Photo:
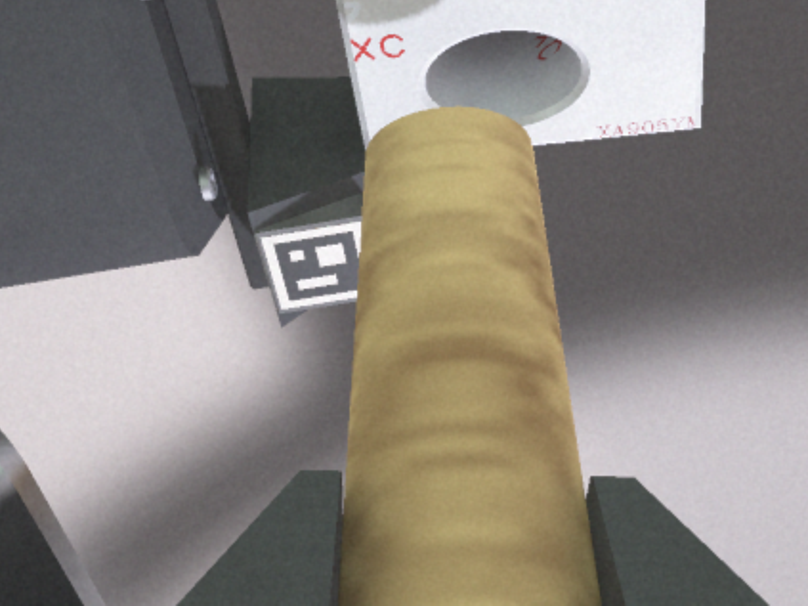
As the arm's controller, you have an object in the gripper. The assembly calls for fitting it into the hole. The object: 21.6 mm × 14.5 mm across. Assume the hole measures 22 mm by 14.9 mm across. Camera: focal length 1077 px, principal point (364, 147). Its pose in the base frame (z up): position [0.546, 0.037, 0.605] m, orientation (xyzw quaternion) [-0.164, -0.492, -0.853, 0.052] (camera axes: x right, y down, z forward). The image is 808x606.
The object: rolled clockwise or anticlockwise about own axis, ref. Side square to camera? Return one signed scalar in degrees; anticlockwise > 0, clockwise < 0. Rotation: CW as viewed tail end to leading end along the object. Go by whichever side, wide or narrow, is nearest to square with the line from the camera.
+2

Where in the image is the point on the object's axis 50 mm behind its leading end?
(462, 475)

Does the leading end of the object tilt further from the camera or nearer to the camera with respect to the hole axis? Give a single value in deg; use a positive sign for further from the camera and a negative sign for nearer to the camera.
+1

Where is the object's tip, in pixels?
(448, 153)

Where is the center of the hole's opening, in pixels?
(503, 80)

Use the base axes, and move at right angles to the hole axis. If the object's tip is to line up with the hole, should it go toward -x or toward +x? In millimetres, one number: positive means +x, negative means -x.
-8.0

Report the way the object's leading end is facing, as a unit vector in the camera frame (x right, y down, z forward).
[0.04, -0.59, 0.81]

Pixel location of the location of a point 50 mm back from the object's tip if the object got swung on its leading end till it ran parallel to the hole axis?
(464, 484)

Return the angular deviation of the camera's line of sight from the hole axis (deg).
34 degrees

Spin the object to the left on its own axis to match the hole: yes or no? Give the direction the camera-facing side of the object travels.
yes

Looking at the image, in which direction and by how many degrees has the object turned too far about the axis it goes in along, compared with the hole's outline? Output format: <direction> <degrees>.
clockwise 2

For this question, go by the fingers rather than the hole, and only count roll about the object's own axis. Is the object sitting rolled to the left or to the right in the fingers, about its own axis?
left

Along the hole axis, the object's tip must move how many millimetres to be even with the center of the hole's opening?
15.3 mm

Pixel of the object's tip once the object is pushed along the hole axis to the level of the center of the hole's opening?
(445, 86)

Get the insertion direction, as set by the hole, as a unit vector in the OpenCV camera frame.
[0.03, -0.61, 0.79]

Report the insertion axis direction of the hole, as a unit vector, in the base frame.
[0.00, 0.99, -0.12]

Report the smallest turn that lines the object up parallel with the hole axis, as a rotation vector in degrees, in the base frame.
[-1, 0, 0]

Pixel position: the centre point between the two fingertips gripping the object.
(464, 493)
